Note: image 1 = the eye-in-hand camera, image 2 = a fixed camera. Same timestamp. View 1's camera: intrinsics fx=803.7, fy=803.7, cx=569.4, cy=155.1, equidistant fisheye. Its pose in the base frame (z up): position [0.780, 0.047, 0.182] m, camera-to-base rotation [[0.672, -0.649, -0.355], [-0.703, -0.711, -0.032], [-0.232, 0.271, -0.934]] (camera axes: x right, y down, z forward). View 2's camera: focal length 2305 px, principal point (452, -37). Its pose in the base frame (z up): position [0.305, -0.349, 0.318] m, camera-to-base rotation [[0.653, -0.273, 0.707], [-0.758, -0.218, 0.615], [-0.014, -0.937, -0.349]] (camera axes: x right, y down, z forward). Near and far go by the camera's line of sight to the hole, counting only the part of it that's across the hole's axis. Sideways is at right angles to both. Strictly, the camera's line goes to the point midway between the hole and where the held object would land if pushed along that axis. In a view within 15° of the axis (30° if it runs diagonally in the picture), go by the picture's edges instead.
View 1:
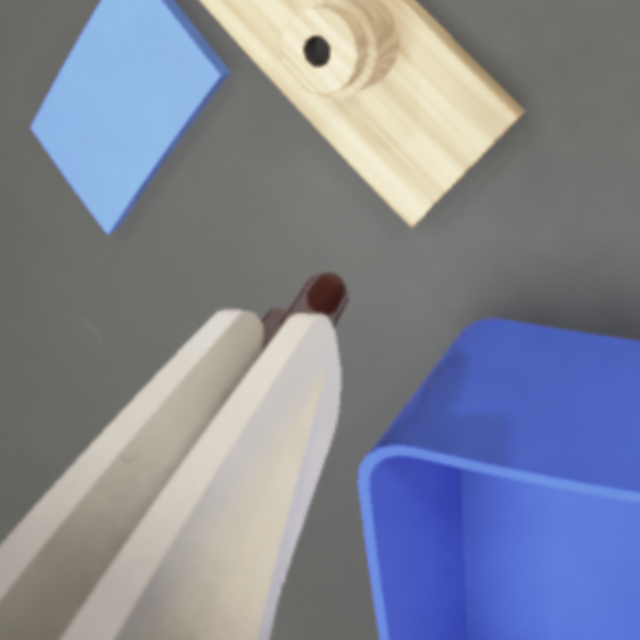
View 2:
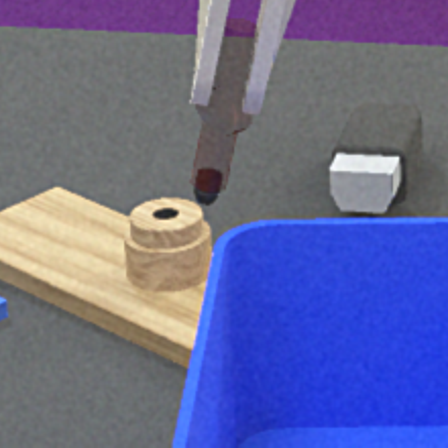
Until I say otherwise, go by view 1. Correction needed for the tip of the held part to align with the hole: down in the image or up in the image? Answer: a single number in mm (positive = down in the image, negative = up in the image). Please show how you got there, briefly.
Tip at (333, 283), hole at (316, 51)
Gap along the axis ≈ 25.3 mm
Pushed straight in, it lands at (384, 239)
Its miss has a component of 198.3 px down in the image
Scale that way ≈ 4.34 px/mm
Offset = 198.3 / 4.34 = 45.7 mm
Final answer: -45.7
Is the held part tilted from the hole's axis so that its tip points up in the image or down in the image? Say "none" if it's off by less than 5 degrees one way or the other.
Up
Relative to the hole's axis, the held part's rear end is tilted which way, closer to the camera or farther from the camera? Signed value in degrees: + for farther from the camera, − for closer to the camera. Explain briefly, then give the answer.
Tip at (333, 283)
10 mm back along its center line: (319, 305)
If it were straight, that would be at (309, 303)
The difference has a component of 7.4 px closer to the camera
At about 3.79 px/mm, that's 7.4 / 3.79 = 2.0 mm
Its rear end leans asin(2.0 / 10) = 12° that way, so its tip points farther from the camera
Final answer: -12
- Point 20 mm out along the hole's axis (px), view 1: (267, 66)
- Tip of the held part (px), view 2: (204, 200)
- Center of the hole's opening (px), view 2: (165, 213)
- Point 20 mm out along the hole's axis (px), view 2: (161, 149)
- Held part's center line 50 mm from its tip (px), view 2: (240, 28)
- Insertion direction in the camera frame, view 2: [0.01, 0.94, 0.35]
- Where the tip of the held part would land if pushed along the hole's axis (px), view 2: (209, 286)
